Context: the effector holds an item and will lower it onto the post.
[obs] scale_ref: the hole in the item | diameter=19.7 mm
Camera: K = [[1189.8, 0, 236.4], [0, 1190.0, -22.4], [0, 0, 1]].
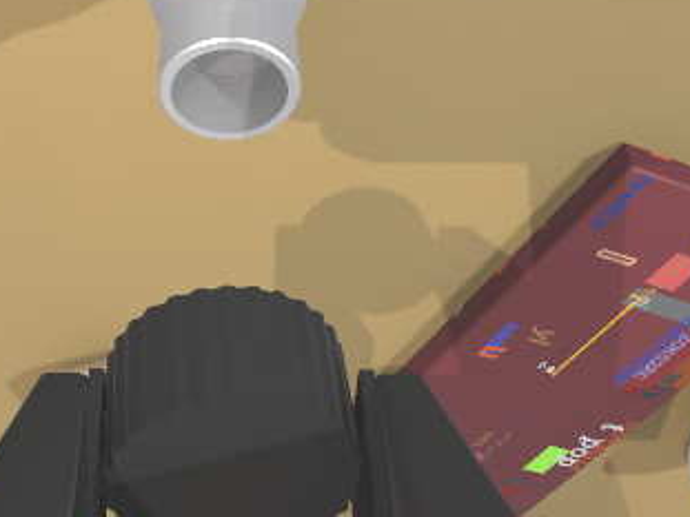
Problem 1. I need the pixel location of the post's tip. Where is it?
(229, 92)
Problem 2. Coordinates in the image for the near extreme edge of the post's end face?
(228, 39)
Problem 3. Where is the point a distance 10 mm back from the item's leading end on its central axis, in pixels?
(232, 455)
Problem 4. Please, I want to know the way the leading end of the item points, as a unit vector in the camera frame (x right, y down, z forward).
[-0.08, -0.54, 0.84]
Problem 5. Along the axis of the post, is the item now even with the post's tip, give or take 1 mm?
no
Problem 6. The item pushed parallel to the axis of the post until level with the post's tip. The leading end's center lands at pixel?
(221, 94)
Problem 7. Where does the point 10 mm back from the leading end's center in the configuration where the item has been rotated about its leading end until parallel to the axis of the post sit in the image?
(226, 462)
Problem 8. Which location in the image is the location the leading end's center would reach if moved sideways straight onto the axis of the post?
(234, 366)
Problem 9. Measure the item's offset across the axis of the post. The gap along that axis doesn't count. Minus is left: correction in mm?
1 mm
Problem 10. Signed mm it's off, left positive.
1 mm
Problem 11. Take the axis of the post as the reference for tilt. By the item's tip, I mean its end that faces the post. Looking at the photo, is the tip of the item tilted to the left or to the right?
To the left.
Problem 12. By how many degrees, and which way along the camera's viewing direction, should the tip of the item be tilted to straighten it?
7° toward the camera
